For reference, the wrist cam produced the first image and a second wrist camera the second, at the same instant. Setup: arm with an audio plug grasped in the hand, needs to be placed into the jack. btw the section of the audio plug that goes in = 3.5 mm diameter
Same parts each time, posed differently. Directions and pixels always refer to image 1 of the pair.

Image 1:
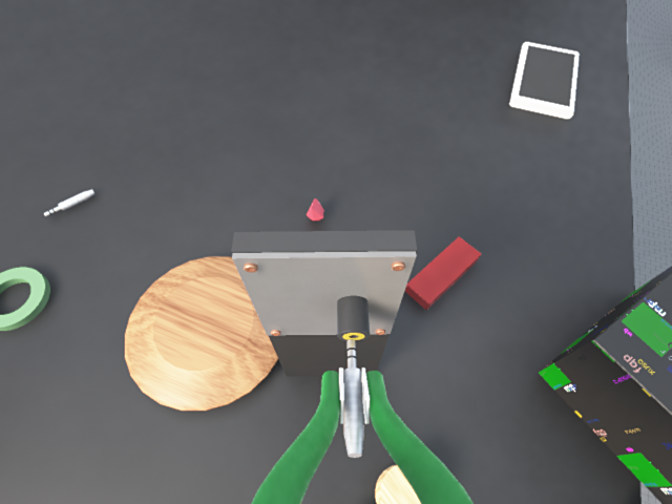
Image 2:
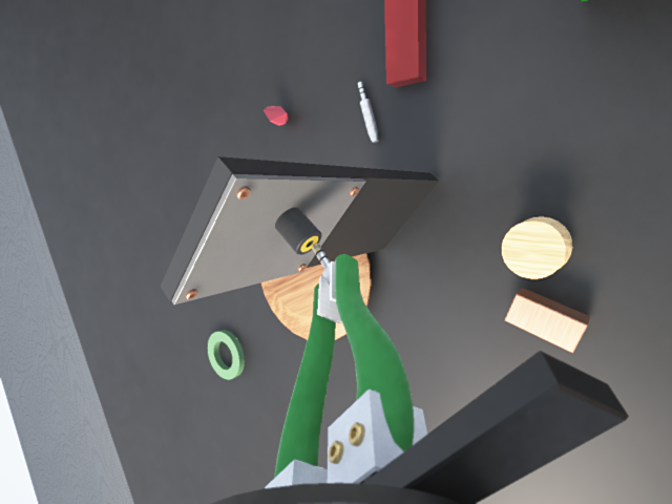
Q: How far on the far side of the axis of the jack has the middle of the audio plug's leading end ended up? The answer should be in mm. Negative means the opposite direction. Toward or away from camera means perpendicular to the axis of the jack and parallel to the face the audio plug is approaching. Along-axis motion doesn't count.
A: 4

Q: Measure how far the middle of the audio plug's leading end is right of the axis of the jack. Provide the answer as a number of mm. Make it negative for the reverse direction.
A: -1

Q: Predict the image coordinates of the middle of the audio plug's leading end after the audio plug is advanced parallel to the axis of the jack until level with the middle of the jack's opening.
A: [351, 339]

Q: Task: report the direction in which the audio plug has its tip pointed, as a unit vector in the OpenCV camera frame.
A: [0.00, -0.72, 0.69]

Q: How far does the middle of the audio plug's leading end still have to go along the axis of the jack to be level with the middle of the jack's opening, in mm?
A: 0 mm

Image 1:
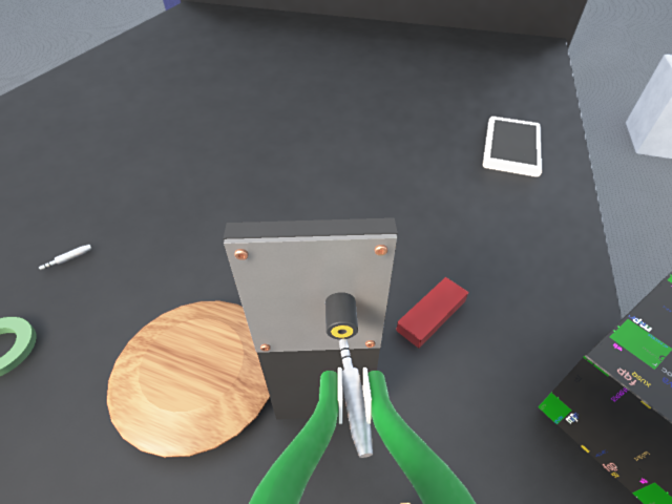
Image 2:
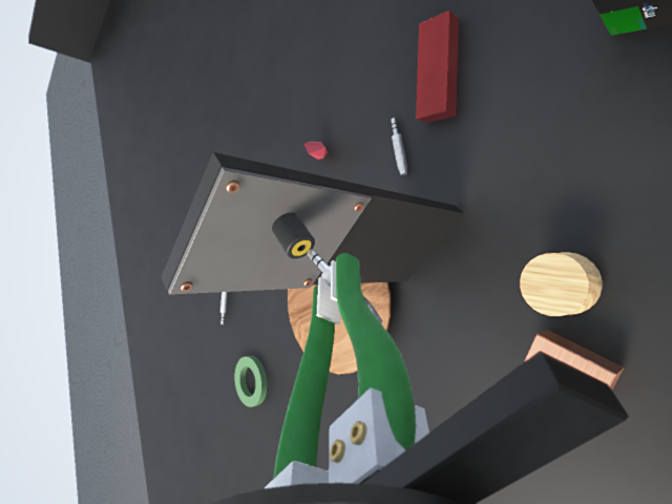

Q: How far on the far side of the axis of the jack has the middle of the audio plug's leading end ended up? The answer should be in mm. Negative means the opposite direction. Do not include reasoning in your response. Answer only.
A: 3

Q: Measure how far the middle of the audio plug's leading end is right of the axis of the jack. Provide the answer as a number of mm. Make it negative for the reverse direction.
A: 0

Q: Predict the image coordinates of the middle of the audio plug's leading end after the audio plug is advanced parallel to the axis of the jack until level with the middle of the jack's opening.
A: [342, 335]

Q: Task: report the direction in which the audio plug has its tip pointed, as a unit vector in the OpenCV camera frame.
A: [-0.16, -0.74, 0.65]

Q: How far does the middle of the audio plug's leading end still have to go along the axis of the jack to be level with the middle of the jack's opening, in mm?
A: 2 mm

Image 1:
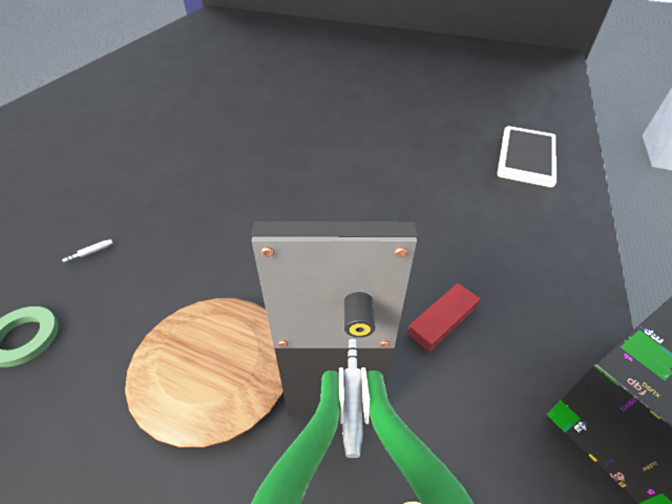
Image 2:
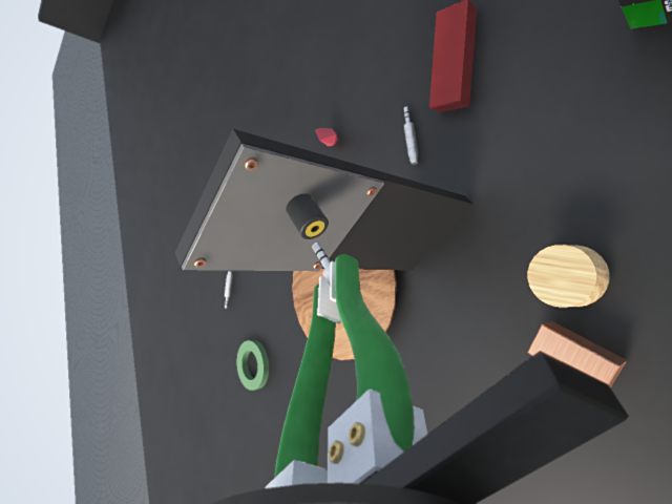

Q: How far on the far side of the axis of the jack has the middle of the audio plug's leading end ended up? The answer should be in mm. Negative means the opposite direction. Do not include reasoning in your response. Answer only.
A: -2

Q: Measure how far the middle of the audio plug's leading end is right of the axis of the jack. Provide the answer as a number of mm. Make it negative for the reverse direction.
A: -3

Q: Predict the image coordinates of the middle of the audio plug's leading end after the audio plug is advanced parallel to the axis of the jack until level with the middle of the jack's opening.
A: [352, 327]

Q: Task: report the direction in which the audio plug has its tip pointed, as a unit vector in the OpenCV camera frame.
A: [0.03, -0.74, 0.68]

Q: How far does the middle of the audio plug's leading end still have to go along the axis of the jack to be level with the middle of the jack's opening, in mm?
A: 6 mm

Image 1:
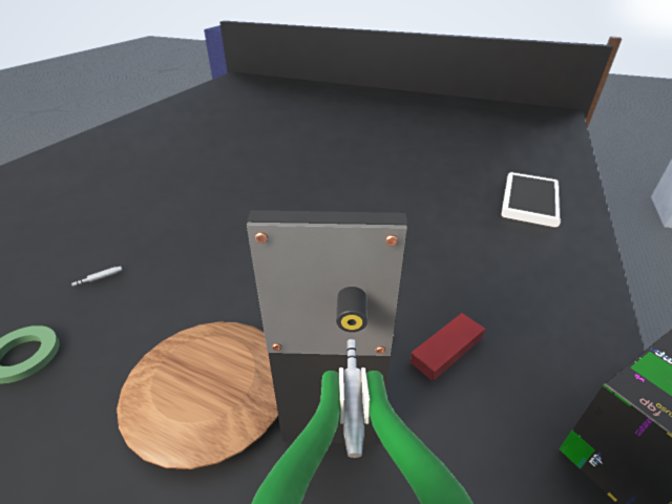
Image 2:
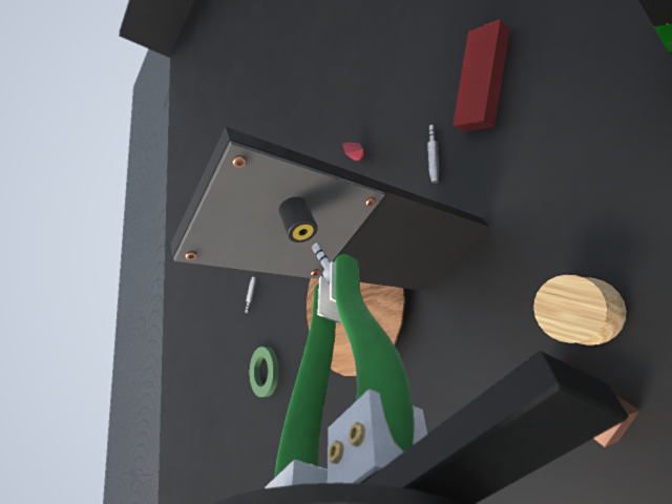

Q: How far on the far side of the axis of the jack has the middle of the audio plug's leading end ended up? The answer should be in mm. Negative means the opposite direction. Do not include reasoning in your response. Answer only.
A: 4

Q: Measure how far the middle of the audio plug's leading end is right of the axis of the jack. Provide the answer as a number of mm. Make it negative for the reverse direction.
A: 0

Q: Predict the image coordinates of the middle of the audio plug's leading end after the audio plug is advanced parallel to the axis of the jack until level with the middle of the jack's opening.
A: [351, 328]

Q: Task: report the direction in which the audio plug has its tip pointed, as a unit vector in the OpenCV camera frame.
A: [0.00, -0.72, 0.69]

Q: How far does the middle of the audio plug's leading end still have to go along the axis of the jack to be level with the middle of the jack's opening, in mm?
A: 7 mm
